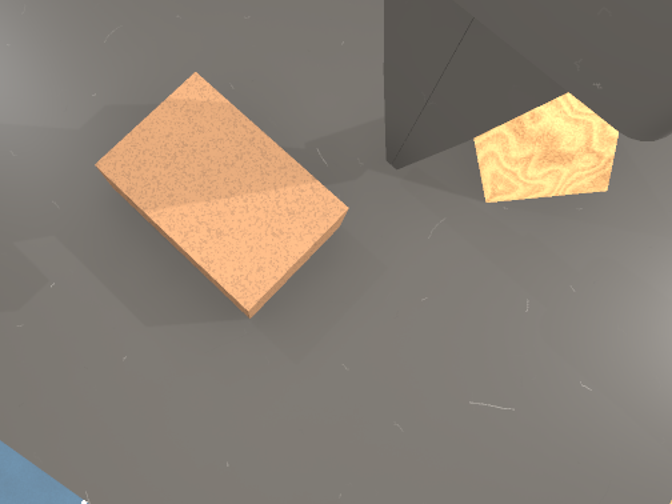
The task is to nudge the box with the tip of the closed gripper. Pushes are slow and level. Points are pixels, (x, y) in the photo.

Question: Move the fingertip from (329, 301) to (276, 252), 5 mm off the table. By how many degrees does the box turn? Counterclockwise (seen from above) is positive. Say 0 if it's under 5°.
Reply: 0
